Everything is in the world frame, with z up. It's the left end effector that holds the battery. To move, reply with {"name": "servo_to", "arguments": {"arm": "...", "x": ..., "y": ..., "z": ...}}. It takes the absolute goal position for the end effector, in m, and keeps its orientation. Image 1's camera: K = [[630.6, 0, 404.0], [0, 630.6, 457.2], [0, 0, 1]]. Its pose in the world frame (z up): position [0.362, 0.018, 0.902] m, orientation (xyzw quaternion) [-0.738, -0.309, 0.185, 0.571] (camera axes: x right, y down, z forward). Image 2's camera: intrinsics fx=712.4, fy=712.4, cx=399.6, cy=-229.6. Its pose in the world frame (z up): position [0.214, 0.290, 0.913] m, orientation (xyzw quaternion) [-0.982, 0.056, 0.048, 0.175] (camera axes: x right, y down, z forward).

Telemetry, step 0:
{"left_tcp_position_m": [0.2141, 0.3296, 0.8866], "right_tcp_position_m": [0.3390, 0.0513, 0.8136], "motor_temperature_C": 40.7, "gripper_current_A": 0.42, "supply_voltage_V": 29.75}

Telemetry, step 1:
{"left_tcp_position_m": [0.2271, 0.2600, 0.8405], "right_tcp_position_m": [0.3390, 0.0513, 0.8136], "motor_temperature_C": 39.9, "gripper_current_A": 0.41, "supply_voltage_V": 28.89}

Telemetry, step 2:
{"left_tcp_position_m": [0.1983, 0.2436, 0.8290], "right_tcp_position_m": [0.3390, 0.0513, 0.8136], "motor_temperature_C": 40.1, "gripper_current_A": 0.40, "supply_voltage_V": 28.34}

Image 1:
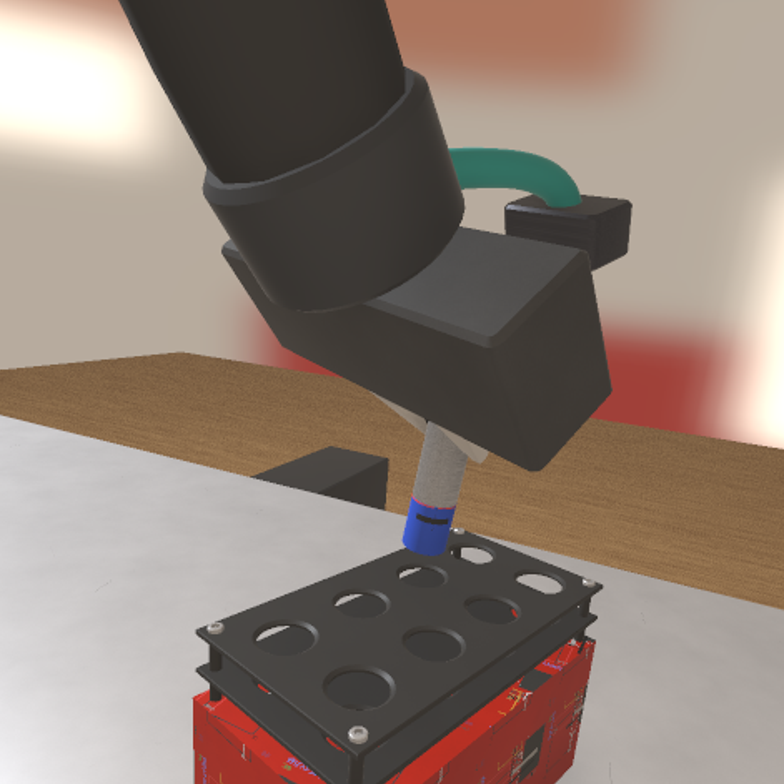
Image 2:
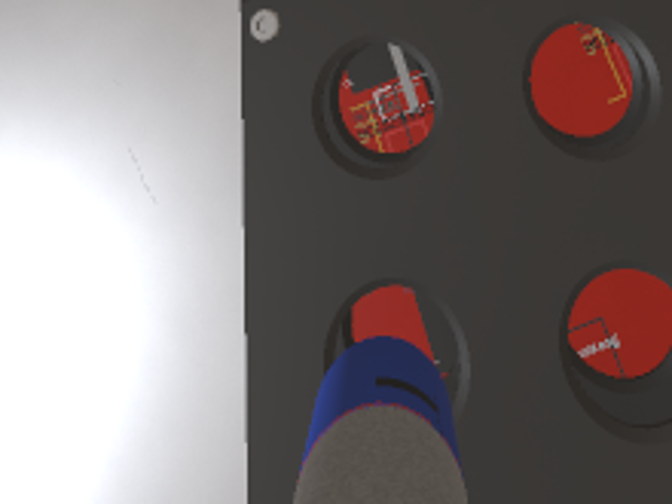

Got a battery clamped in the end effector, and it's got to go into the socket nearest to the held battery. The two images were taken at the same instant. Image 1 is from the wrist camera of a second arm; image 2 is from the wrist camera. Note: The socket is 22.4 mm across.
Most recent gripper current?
0.40 A
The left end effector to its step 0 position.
{"name": "servo_to", "arguments": {"arm": "left", "x": 0.2141, "y": 0.3296, "z": 0.8866}}
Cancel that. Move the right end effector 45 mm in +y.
{"name": "servo_to", "arguments": {"arm": "right", "x": 0.3390, "y": 0.0963, "z": 0.8136}}
